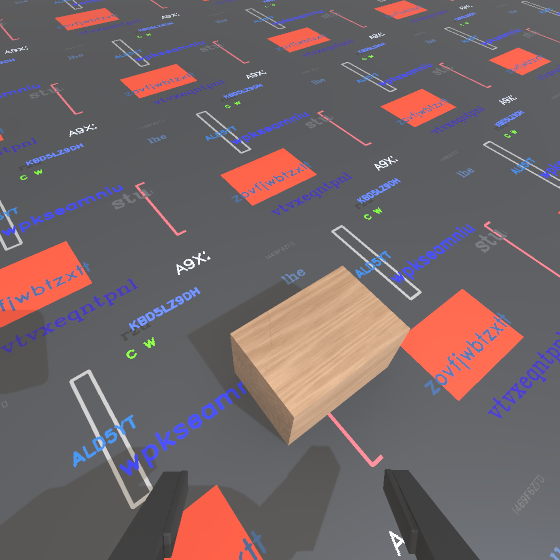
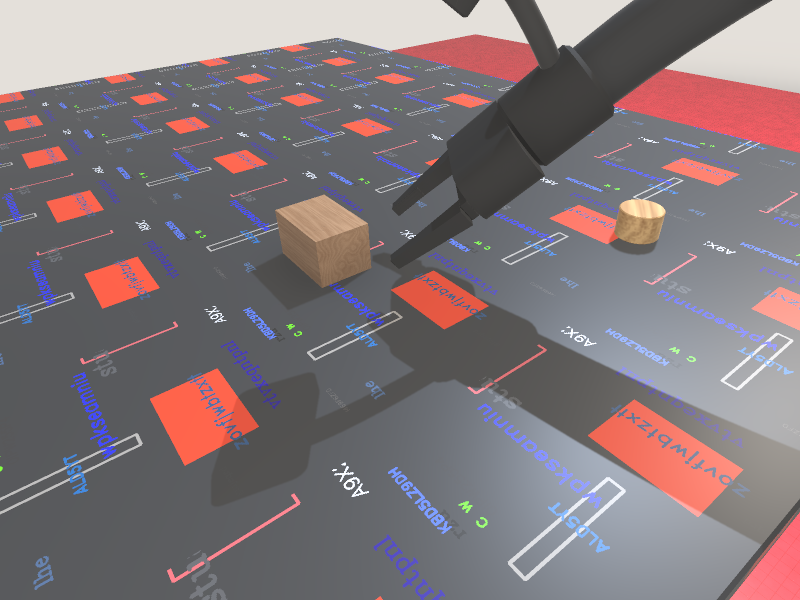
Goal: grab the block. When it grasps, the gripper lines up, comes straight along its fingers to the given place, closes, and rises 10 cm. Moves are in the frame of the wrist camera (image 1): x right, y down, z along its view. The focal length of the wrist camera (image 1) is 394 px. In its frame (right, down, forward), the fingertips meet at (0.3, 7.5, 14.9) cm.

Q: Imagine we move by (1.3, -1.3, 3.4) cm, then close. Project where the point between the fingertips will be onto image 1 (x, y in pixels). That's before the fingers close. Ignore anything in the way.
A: (312, 414)

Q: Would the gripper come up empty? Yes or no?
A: Yes

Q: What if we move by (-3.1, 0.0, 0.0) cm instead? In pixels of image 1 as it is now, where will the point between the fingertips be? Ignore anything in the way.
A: (205, 479)

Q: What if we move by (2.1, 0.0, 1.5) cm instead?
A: (337, 461)
